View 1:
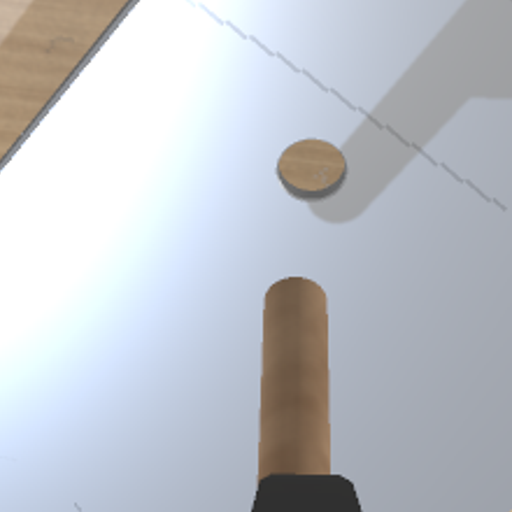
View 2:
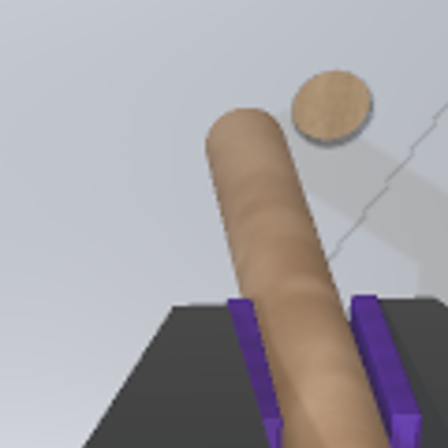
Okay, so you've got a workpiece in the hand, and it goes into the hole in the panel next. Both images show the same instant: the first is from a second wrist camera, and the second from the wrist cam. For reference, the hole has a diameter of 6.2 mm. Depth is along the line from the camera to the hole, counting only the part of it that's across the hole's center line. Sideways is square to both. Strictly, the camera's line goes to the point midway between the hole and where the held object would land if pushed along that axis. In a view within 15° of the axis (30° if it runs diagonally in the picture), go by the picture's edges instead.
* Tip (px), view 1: (295, 302)
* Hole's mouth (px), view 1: (311, 171)
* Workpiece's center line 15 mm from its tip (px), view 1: (294, 416)
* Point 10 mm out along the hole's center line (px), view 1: (312, 235)
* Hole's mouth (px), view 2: (333, 110)
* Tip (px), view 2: (245, 145)
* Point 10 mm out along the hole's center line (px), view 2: (354, 161)
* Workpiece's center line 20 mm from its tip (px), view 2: (280, 267)
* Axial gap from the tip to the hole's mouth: 9.2 mm
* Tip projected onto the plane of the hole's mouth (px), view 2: (231, 98)
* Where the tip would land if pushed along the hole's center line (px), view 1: (295, 243)

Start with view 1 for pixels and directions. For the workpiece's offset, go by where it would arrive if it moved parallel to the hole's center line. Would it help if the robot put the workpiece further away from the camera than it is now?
No

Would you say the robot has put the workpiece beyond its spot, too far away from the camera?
Yes
